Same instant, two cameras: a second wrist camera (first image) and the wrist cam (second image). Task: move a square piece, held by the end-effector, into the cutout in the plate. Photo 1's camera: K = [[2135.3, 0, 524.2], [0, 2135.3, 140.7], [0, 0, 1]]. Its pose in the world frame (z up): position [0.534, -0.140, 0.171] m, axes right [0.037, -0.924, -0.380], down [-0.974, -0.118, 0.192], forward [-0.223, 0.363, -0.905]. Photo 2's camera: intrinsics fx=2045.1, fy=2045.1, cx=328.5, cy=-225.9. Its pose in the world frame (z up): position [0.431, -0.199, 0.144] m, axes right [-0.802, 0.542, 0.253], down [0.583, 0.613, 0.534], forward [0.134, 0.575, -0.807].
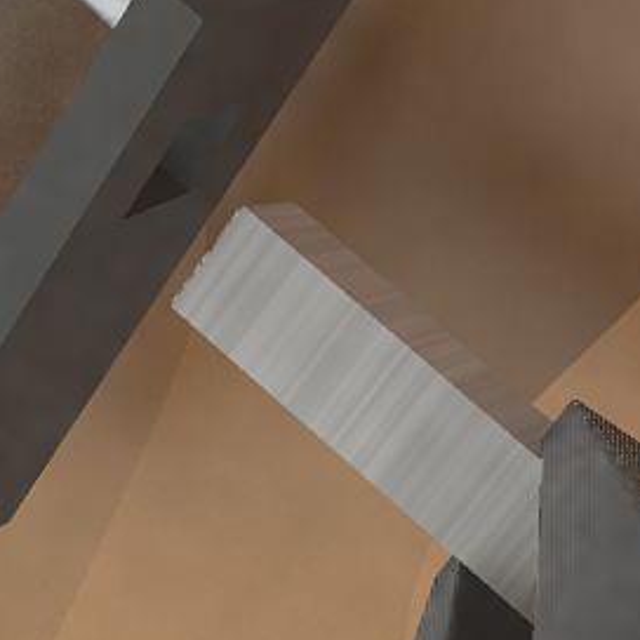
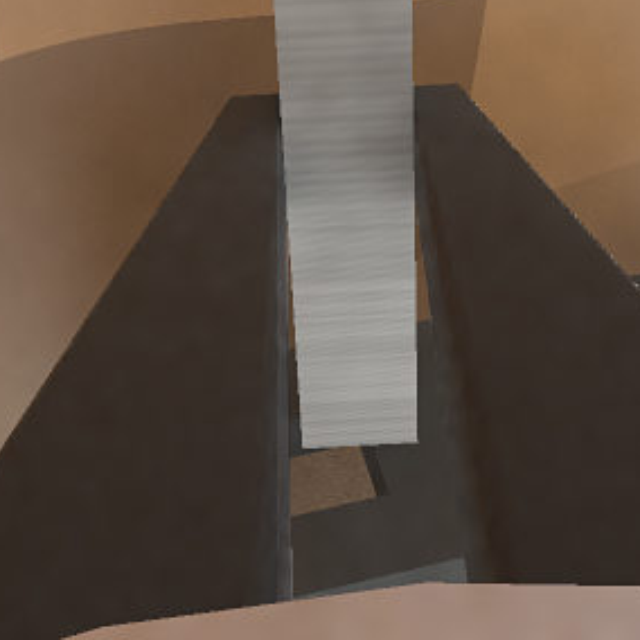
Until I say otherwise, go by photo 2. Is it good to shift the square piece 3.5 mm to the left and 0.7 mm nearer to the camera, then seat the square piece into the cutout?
Not yet. Turn the square piece 12° anticlockwise, as seen from its tail end. Then make that move, and slide it straight in.
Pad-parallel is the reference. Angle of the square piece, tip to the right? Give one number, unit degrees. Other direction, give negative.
0
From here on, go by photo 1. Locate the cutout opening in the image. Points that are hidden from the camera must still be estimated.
[187, 158]
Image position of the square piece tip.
[230, 250]
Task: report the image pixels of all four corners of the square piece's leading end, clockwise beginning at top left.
[240, 203], [290, 199], [221, 294], [167, 303]
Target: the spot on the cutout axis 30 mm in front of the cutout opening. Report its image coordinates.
[464, 402]
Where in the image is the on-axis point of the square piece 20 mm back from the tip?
[415, 409]
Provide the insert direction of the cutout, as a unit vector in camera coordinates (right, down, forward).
[-0.75, -0.63, 0.18]
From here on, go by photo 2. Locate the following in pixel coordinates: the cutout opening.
[319, 460]
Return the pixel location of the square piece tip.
[357, 400]
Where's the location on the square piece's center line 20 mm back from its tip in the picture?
[351, 250]
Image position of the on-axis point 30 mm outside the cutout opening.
[314, 229]
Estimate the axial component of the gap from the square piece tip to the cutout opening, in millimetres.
7.4
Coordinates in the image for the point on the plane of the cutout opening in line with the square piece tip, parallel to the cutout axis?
[357, 453]
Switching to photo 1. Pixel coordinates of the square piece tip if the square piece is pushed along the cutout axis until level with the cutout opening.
[164, 192]
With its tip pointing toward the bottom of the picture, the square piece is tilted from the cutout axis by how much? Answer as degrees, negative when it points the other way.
1
